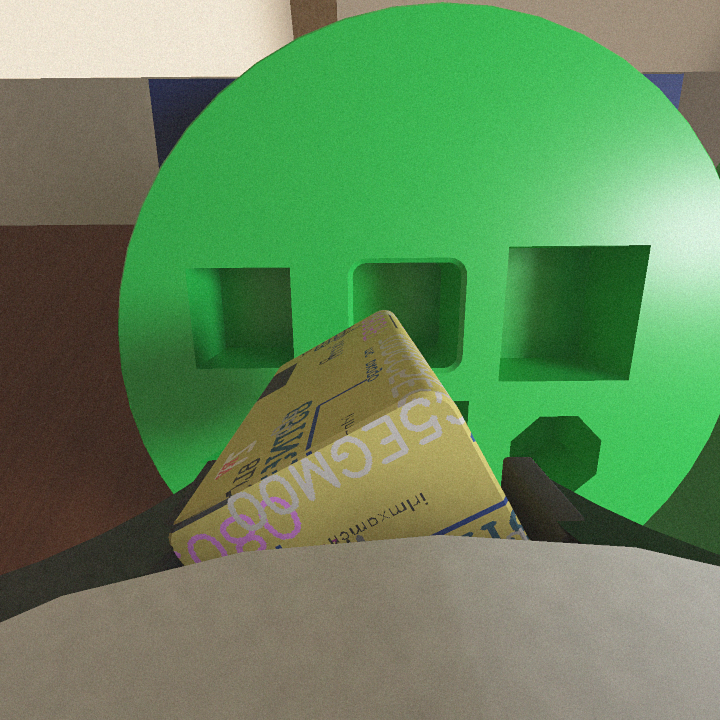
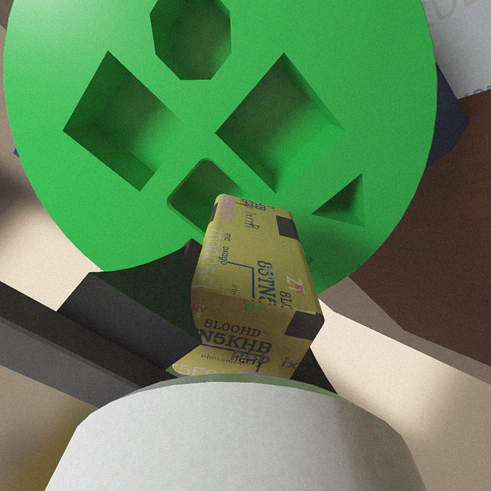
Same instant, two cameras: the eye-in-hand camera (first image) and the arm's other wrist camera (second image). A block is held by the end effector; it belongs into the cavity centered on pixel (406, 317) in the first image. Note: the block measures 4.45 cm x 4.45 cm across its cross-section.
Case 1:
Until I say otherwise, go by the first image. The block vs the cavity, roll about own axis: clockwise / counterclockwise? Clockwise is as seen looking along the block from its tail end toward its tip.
counterclockwise
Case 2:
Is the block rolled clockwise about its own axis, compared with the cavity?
no
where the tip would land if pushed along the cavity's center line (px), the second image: [247, 204]
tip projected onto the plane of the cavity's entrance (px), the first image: [360, 358]
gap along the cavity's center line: 46.7 mm
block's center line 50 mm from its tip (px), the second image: [244, 292]
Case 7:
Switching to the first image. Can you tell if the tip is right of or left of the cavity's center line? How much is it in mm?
left, 20.3 mm
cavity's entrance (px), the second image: [210, 203]
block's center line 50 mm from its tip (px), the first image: [367, 475]
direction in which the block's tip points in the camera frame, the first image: [0.00, -0.24, 0.97]
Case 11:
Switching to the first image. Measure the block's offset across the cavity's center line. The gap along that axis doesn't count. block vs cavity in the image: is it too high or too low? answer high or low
low
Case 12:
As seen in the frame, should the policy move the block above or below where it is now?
Above
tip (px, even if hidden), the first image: [362, 394]
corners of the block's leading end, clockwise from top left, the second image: [218, 192], [293, 212], [269, 271], [203, 256]
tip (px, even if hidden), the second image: [246, 235]
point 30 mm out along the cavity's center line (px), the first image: [417, 330]
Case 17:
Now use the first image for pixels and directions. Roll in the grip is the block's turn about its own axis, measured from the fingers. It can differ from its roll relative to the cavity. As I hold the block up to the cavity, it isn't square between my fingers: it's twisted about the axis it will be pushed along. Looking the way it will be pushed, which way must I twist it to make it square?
Clockwise
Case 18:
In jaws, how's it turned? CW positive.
-29°
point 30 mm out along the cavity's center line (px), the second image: [204, 220]
